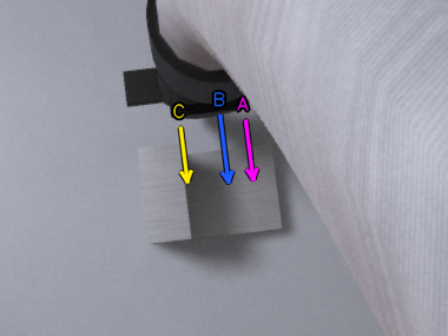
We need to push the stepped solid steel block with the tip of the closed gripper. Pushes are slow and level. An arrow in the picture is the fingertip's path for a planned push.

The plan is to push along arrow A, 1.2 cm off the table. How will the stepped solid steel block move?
It slides, and turns clockwise by about 20° (seen from above).

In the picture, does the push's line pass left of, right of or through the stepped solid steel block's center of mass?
Right of it

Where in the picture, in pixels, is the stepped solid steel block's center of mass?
[189, 195]

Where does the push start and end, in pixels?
From [245, 120] to [253, 179]
